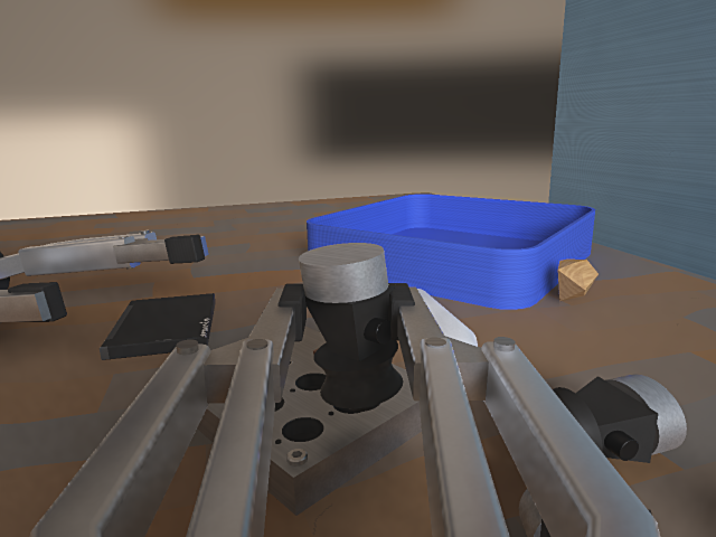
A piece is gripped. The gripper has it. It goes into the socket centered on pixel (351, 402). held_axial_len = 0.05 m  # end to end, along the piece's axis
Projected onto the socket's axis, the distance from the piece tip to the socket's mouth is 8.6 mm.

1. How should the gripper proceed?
Swing the piece's top 7 degrees right, pivoting on its tip. Move the piece 4.1 mm left and 13.3 mm away from the camera. Then guide it straight in.
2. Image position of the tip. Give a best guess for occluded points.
[364, 401]
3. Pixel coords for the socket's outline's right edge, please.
[370, 402]
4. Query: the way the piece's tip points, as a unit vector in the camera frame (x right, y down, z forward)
[0.14, 0.95, 0.28]
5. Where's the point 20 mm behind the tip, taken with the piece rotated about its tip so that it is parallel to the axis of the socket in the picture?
[362, 344]
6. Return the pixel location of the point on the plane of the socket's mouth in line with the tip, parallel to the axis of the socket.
[364, 424]
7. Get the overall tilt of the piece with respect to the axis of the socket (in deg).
7 degrees
